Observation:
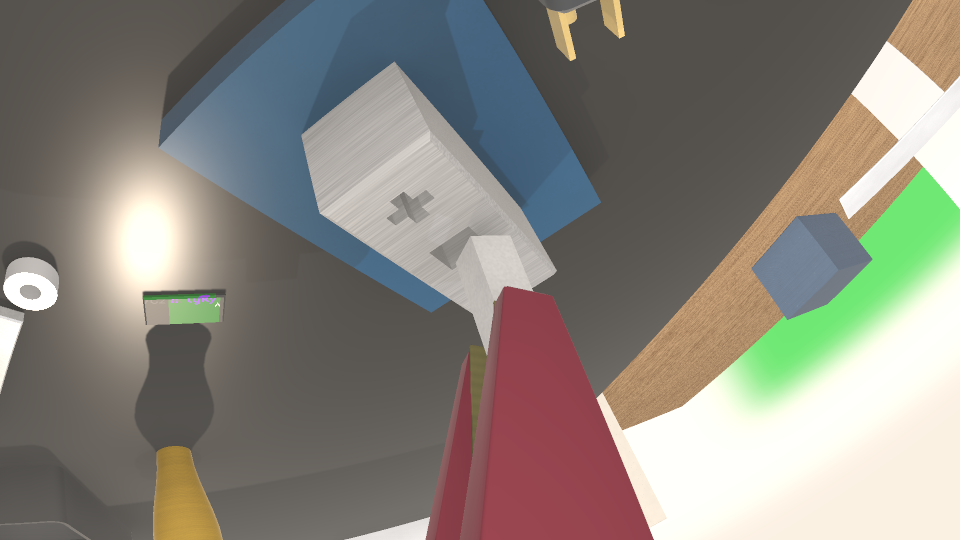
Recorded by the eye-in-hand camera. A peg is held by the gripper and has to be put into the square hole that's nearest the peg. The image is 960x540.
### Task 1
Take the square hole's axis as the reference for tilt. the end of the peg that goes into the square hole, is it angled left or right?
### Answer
right
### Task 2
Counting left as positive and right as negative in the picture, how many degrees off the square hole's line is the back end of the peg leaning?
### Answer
5°
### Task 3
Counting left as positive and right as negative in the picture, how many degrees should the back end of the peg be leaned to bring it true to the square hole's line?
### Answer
-5°
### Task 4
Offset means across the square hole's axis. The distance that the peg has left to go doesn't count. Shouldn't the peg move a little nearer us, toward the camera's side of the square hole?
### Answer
No
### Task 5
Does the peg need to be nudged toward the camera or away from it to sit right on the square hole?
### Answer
Away from it
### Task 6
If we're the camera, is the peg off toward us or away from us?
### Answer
toward us
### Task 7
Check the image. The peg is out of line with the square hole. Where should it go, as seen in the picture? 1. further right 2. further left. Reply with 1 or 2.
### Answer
2
